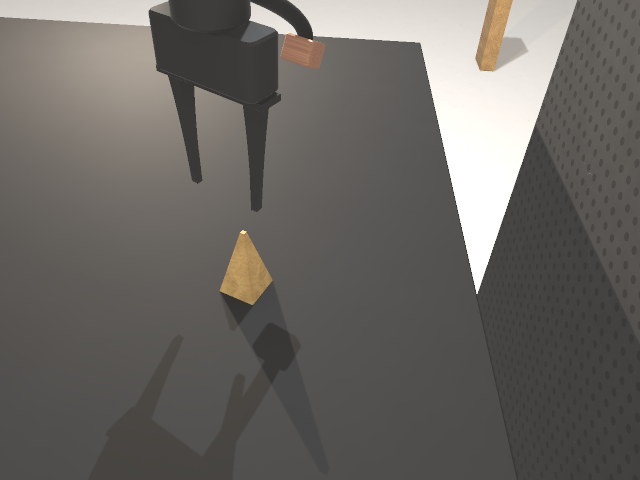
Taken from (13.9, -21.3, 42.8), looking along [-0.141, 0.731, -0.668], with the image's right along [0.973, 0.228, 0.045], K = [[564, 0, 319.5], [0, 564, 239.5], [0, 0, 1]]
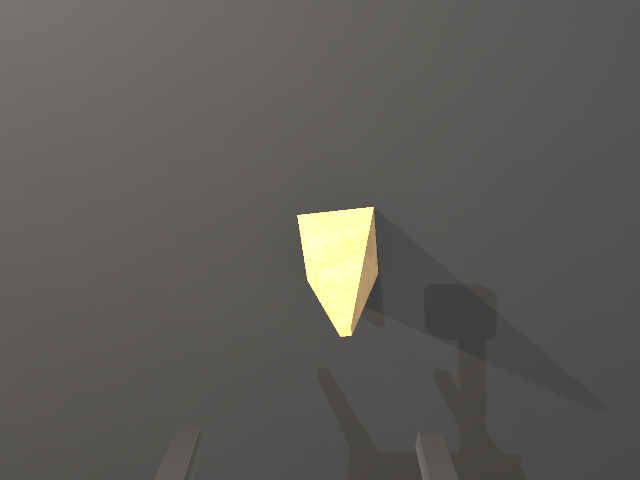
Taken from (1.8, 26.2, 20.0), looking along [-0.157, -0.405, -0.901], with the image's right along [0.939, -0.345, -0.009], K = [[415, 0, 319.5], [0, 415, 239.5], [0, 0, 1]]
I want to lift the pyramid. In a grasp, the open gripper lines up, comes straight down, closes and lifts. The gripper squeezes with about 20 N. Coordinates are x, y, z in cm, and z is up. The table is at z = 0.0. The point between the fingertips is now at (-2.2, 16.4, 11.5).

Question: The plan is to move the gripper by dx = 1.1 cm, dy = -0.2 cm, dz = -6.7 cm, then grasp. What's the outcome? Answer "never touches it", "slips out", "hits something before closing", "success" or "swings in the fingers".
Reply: success

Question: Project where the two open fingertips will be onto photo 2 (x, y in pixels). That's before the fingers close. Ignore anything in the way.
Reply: (266, 301) and (411, 303)

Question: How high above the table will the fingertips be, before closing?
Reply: 4.9 cm
